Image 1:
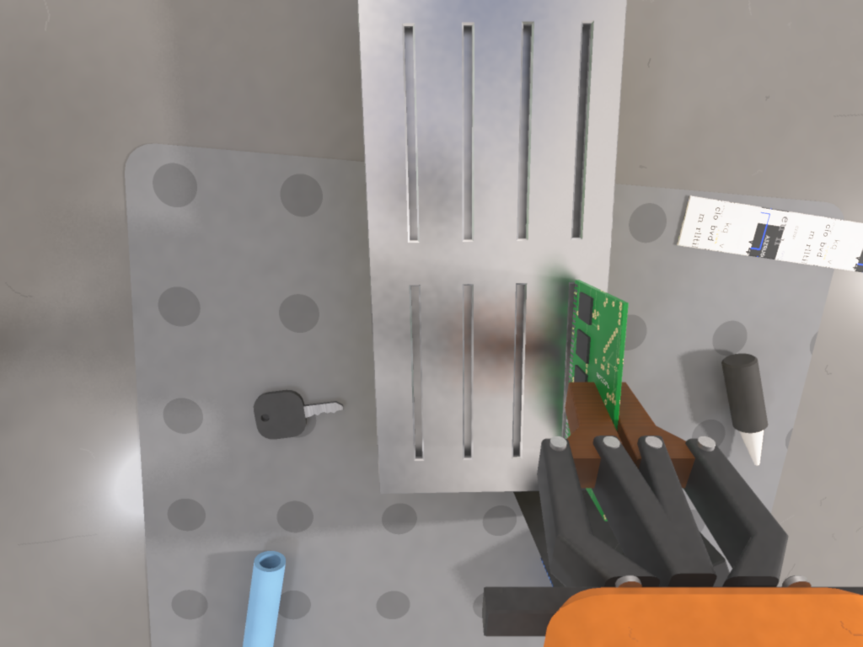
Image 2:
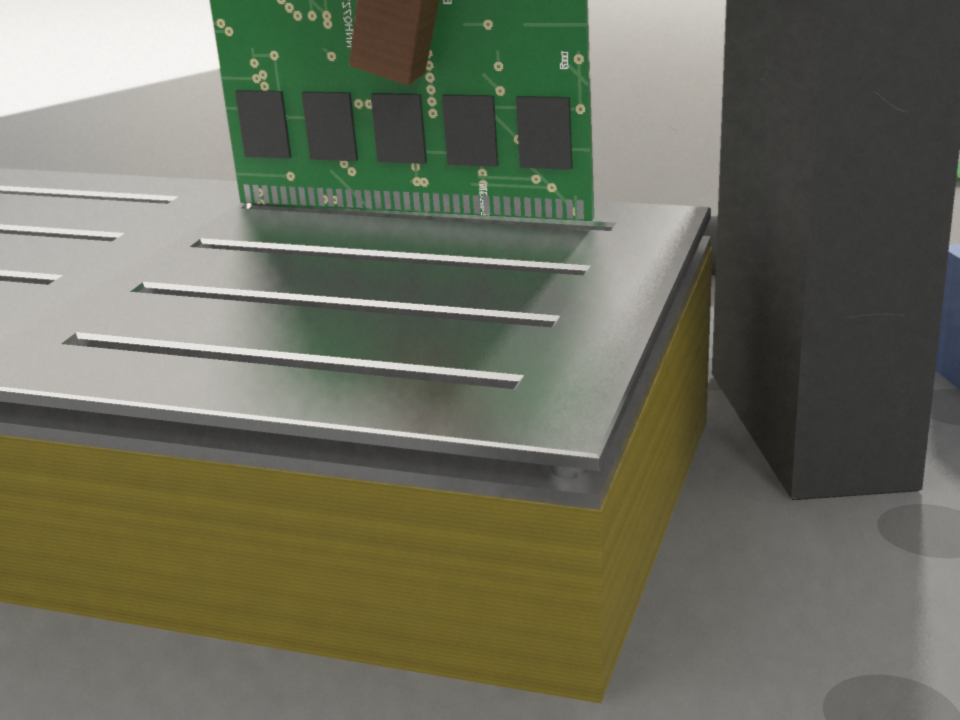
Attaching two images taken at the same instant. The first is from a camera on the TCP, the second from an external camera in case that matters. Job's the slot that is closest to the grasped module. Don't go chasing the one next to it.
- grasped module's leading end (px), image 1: (571, 368)
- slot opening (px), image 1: (570, 373)
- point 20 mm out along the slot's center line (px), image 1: (584, 392)
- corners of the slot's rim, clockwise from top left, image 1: (570, 284), (578, 284), (569, 456), (562, 456)
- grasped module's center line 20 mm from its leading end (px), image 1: (586, 385)
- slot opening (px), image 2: (421, 215)
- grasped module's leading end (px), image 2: (409, 210)
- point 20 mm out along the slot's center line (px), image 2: (413, 112)
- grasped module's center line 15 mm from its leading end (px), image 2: (402, 134)
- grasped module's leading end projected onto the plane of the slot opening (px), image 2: (410, 214)
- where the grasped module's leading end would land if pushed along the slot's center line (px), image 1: (570, 368)
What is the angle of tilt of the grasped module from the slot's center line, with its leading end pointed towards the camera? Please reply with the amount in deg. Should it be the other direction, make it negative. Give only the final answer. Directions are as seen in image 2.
+1
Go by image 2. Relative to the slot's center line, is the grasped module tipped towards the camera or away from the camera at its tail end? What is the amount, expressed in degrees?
1° away
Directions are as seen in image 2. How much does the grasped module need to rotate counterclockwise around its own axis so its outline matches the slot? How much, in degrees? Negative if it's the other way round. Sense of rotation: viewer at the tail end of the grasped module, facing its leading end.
+1
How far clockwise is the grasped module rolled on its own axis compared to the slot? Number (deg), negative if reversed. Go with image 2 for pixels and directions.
+1
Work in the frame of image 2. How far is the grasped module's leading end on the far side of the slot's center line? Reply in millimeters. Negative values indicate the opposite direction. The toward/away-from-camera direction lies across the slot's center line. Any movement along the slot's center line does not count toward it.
+1
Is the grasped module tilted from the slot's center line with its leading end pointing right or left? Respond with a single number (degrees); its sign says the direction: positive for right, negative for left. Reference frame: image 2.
+1
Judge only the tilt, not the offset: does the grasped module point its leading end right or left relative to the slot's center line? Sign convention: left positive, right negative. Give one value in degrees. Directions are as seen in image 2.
-1
